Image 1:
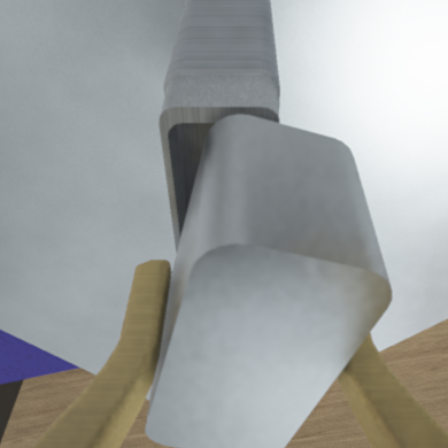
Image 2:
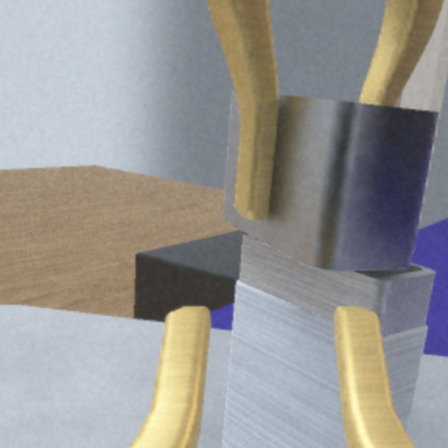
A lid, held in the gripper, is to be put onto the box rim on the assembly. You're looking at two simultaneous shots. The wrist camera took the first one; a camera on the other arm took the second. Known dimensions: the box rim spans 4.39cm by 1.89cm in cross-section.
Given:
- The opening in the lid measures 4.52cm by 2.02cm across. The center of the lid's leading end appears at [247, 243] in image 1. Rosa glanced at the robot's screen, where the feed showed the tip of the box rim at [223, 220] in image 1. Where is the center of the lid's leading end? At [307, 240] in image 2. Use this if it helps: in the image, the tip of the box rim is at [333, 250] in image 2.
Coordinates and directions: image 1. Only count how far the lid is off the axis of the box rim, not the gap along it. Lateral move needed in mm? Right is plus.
-4.6 mm
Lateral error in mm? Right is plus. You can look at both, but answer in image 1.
4.6 mm
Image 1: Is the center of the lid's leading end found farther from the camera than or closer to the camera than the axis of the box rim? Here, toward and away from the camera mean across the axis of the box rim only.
Farther
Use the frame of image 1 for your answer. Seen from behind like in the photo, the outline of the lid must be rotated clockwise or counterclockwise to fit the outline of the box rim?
counterclockwise
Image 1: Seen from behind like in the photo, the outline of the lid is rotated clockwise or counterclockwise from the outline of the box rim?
clockwise
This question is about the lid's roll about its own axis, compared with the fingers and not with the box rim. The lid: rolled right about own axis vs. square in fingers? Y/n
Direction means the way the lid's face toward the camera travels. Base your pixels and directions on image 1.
Yes
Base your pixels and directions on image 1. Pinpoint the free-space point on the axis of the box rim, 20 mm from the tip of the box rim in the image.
[219, 301]
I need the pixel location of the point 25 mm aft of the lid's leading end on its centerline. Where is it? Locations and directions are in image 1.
[248, 353]
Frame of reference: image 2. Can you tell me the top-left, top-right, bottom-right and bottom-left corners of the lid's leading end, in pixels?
[215, 216], [302, 217], [422, 269], [314, 272]
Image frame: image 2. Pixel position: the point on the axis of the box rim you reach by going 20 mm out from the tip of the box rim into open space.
[346, 158]
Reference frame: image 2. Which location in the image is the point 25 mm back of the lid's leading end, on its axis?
[322, 121]
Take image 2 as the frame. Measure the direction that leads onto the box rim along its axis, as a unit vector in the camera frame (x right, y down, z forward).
[-0.10, 0.94, 0.34]
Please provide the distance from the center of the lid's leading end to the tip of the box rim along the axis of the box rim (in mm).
1.8 mm
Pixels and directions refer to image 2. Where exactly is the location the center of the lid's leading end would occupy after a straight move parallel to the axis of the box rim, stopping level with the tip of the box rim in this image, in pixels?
[306, 248]
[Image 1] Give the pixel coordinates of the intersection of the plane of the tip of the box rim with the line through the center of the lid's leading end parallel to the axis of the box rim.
[247, 236]
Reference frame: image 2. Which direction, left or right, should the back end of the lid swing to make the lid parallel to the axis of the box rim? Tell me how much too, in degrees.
0.0°
